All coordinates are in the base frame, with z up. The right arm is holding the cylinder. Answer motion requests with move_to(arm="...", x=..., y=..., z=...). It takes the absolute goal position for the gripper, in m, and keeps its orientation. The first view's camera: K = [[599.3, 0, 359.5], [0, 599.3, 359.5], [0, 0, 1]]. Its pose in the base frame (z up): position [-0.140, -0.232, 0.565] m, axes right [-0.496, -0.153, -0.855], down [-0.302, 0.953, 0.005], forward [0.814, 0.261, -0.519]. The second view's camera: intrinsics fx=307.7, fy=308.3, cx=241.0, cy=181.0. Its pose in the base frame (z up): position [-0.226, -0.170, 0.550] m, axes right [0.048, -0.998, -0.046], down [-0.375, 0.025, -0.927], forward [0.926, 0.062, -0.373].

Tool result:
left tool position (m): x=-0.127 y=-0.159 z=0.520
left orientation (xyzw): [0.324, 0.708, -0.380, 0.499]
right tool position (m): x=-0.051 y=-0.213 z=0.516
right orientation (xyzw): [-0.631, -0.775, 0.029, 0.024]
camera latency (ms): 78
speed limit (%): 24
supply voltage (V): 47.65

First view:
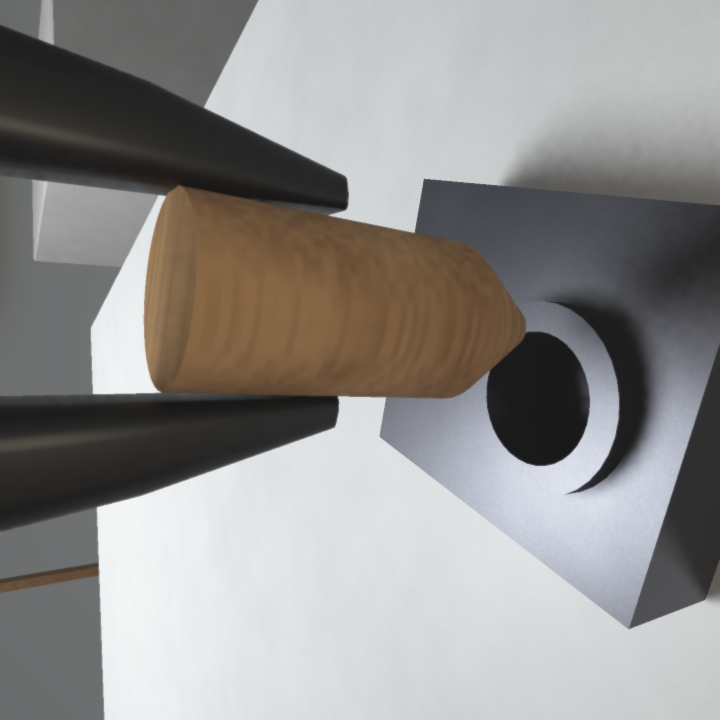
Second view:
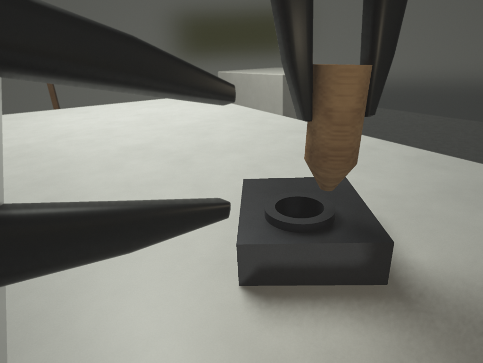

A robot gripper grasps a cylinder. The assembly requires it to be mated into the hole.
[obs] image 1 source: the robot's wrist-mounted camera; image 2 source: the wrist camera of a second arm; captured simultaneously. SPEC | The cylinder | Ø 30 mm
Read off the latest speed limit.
24%
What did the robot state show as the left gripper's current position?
x=-0.127 y=-0.159 z=0.520
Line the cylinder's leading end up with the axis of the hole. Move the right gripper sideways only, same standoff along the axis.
move_to(arm="right", x=-0.051, y=-0.197, z=0.516)
